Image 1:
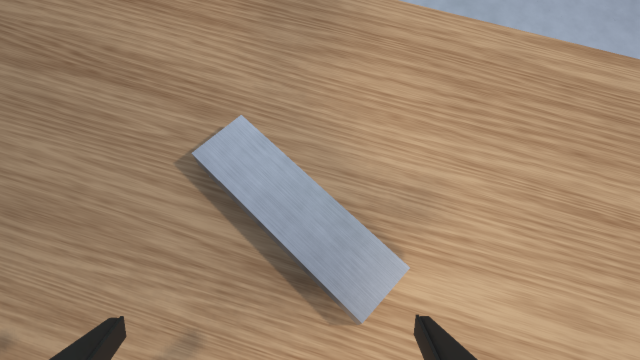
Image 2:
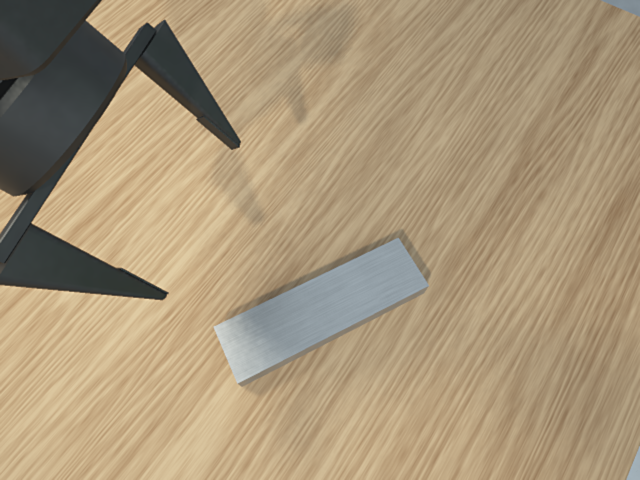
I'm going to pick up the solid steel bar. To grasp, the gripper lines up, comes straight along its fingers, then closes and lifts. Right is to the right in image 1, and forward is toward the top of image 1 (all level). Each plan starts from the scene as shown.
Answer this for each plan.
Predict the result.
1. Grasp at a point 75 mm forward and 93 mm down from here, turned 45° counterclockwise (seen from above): It's held firmly, and lifts cleanly.
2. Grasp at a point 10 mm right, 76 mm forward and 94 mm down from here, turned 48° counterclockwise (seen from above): It's held firmly, and lifts cleanly.
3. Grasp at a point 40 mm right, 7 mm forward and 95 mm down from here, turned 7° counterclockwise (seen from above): It slips out as the fingers close.
